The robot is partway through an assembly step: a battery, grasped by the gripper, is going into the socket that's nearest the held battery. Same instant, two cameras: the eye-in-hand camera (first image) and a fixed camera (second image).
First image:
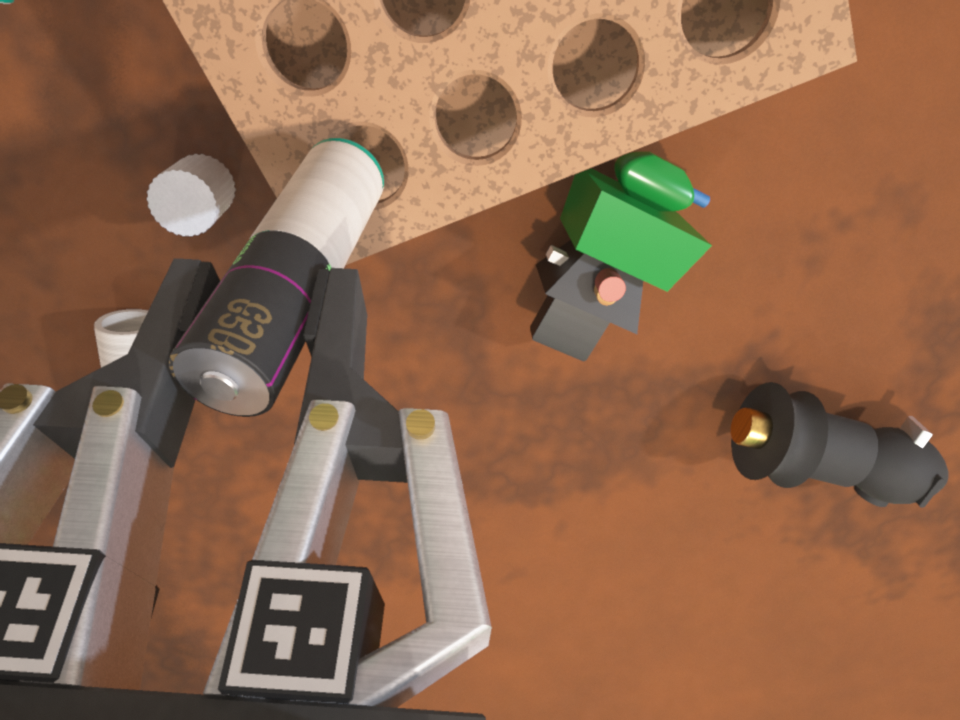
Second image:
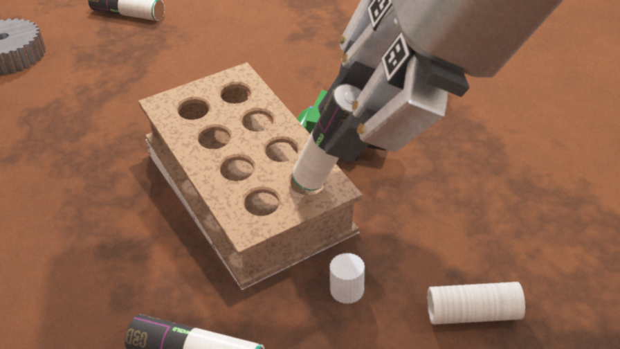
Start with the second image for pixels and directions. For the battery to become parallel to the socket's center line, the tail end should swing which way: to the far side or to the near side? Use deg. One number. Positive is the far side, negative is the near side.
6

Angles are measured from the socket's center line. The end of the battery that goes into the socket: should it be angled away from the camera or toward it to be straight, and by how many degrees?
Toward the camera, 6°

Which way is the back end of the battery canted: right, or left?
It's canted right.

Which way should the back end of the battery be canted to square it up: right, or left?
It should be canted left.

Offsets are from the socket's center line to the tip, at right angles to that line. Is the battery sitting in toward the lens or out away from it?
in

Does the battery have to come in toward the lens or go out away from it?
out
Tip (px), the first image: (345, 173)
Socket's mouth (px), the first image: (364, 167)
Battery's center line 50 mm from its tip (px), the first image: (257, 322)
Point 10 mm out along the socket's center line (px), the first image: (356, 179)
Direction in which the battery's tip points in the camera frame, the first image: [0.19, -0.72, 0.67]
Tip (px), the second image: (308, 177)
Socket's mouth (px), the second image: (307, 180)
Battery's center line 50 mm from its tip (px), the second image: (340, 118)
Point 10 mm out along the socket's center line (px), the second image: (307, 168)
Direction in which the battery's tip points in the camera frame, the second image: [-0.31, 0.57, 0.76]
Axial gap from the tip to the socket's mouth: 6 mm
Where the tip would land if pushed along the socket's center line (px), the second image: (307, 185)
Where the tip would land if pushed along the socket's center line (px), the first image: (351, 166)
